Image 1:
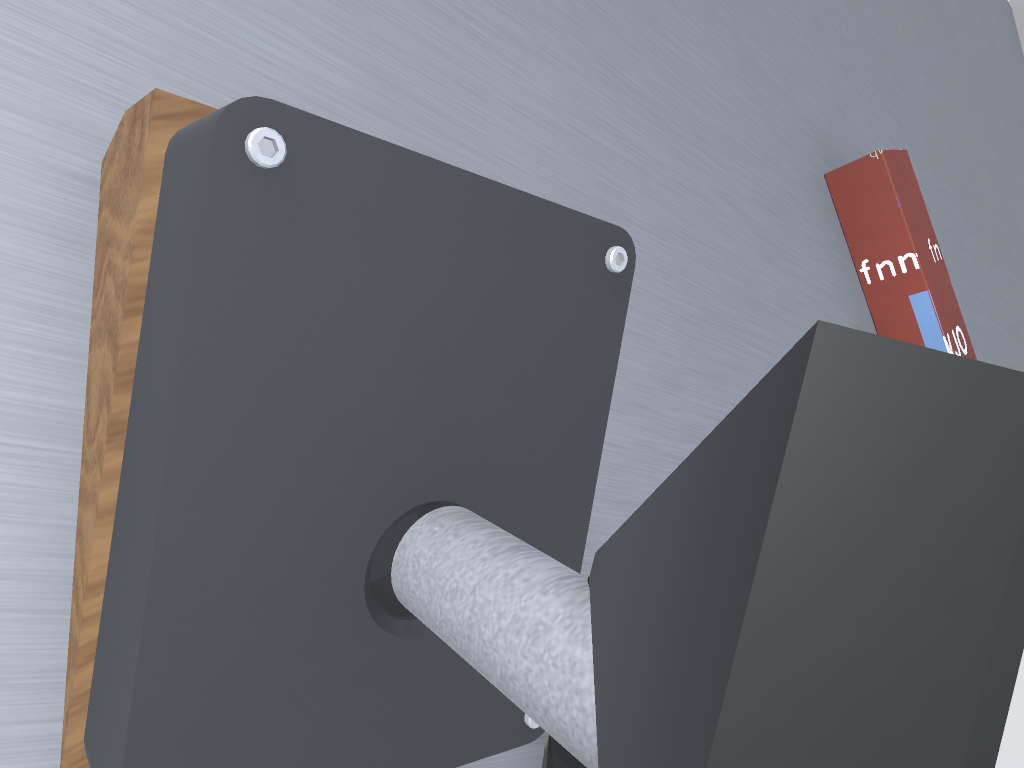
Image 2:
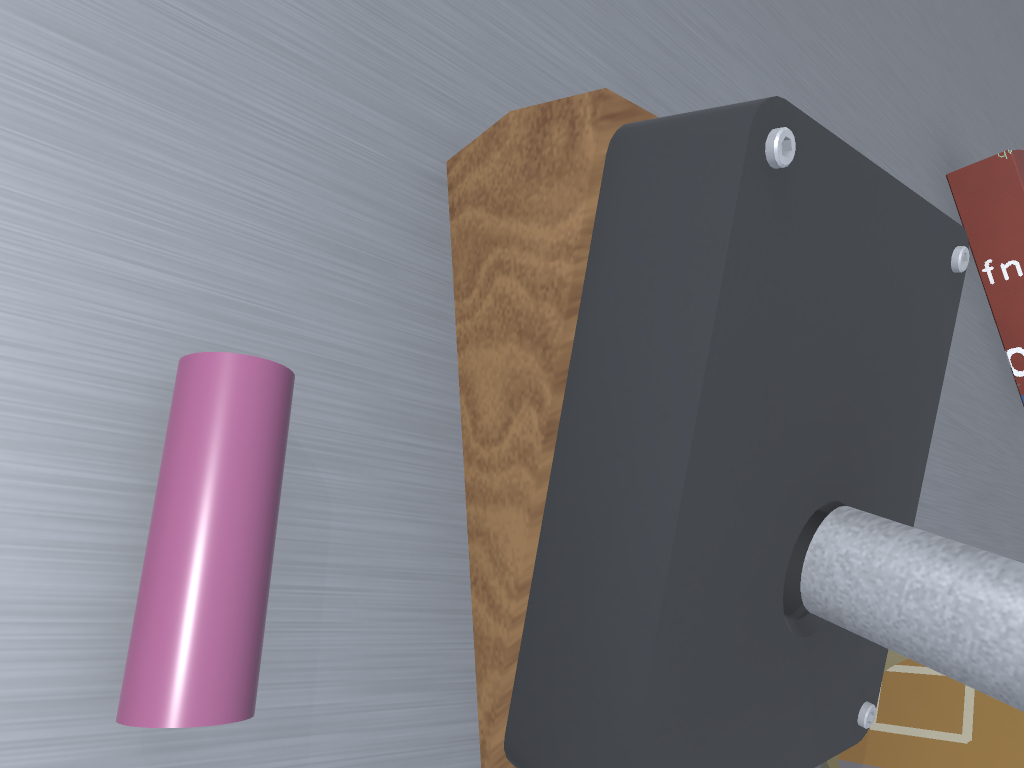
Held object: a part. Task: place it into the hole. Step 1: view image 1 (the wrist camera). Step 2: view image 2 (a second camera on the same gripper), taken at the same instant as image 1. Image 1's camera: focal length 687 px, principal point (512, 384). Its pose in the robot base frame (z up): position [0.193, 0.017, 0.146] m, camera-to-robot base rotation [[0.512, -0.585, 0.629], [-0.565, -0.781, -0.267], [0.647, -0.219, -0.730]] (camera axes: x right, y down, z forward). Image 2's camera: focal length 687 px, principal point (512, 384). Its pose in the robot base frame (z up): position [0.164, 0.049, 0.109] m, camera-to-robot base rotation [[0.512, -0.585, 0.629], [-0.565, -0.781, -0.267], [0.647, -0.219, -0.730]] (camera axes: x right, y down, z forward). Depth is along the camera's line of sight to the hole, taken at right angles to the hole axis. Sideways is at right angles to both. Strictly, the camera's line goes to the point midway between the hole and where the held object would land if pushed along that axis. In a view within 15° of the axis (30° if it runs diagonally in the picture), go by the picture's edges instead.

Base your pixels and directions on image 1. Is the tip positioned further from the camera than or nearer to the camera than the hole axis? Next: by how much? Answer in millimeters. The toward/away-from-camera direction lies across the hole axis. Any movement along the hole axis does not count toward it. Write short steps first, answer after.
Image 1: tip at (441, 559), hole at (428, 569)
Image 2: tip at (831, 559), hole at (820, 569)
Let g be the gap along the axis, d the offset away from image 1's camera, and s the offset downward in image 1
s ≈ -2.1 mm
In image 1 it looks 0.9 mm out along the axis: 0.64 g + 0.77 d + 0.01 s = 0.9
In image 2 it looks 1.0 mm out along the axis: 0.92 g + 0.37 d - 0.11 s = 1.0
Solving: g = 0.5 mm, d = 0.8 mm
Answer: 0.8 mm further

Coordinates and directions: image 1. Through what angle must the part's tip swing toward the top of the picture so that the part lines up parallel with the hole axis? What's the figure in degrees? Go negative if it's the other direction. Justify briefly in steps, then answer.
Tip at (441, 559)
30 mm back along its center line: (583, 661)
If it were straight, that would be at (587, 651)
The difference has a component of 10.8 px toward the bottom of the picture
At about 9.21 px/mm, that's 10.8 / 9.21 = 1.2 mm
Its rear end leans asin(1.2 / 30) = 2° that way, so its tip points toward the top of the picture
Answer: -2

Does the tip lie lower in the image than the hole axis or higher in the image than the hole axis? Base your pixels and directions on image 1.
Higher
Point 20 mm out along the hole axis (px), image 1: (515, 626)
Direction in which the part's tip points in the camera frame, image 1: [-0.61, -0.18, 0.77]
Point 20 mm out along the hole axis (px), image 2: (978, 626)
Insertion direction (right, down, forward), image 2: [-0.63, -0.15, 0.76]
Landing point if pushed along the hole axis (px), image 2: (828, 558)
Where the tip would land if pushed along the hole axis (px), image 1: (439, 558)
